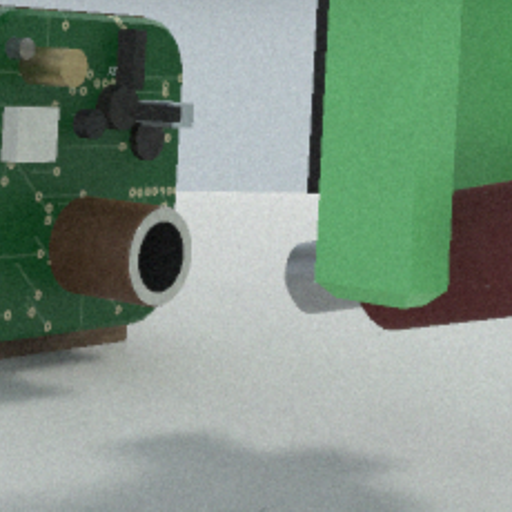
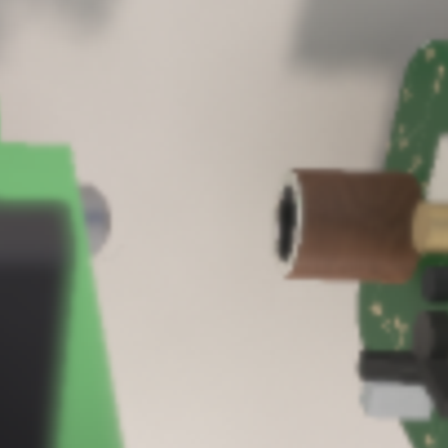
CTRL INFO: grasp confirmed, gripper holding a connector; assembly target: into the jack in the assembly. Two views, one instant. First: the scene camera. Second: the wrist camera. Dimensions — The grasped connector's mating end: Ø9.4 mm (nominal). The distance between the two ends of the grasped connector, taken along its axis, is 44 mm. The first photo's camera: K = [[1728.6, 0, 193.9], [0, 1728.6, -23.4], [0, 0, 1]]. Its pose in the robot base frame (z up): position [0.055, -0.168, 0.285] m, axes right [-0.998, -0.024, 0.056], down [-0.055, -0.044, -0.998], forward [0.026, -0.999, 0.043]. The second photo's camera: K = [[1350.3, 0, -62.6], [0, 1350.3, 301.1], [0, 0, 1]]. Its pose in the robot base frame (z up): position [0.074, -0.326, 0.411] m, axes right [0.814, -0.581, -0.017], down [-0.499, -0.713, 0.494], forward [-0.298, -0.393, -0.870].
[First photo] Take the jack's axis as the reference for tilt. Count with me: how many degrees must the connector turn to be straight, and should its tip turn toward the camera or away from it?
3.8 degrees, toward the camera.

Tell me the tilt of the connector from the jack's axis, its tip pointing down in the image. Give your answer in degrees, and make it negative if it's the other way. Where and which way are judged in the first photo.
13.4

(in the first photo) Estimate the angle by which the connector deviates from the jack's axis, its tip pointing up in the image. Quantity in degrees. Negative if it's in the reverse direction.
-13.4
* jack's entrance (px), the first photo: (161, 256)
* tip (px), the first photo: (299, 279)
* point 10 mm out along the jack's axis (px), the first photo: (216, 265)
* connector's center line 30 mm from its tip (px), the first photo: (494, 251)
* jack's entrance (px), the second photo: (286, 223)
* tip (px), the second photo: (101, 219)
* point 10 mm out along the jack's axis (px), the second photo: (207, 220)
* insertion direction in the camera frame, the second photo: [1.00, 0.04, 0.00]
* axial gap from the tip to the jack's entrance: 23.5 mm
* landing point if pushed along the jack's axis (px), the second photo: (285, 226)
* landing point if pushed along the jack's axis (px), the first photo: (163, 258)

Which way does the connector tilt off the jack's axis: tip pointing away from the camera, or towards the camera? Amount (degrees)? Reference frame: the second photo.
away, 13.2°

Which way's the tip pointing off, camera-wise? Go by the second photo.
Away from the camera.

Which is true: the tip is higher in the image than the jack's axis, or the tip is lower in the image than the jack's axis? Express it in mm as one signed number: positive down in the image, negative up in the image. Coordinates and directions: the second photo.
0.4
